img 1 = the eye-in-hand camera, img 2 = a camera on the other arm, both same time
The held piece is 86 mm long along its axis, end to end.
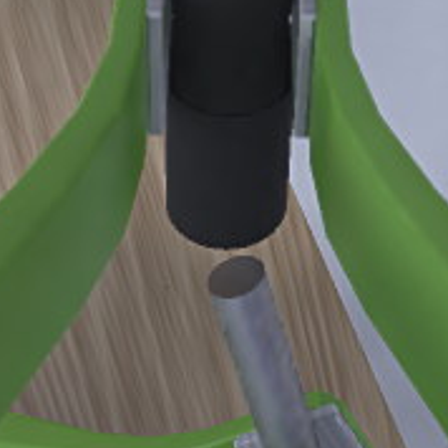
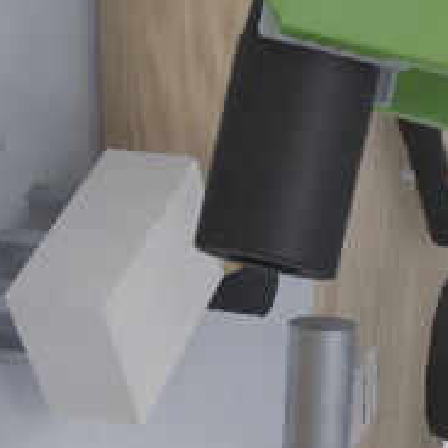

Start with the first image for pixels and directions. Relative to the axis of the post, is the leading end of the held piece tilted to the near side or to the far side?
far side
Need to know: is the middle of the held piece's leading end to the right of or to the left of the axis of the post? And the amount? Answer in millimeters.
1.6 mm right
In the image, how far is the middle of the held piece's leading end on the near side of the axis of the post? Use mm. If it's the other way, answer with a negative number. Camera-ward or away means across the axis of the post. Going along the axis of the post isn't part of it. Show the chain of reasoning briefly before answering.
The first image: leading end at (226, 202), post at (236, 276)
The second image: leading end at (264, 263), post at (323, 323)
Let g be the gap along the axis, d the offset away from the first image's camera, and s the offset to the right in the first image
s ≈ 1.6 mm
In the first image it looks 7.9 mm out along the axis: 0.78 g + 0.63 d = 7.9
In the second image it looks -6.0 mm across the axis (right is positive): -0.96 d - 0.28 s = -6.0
Solving: g = 5.5 mm, d = 5.8 mm
Answer: -5.8
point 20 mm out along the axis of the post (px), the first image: (188, 130)
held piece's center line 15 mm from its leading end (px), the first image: (229, 105)
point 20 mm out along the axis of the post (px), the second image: (335, 112)
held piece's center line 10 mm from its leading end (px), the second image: (286, 161)
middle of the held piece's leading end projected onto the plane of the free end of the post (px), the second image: (262, 320)
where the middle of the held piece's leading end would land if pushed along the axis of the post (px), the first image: (238, 240)
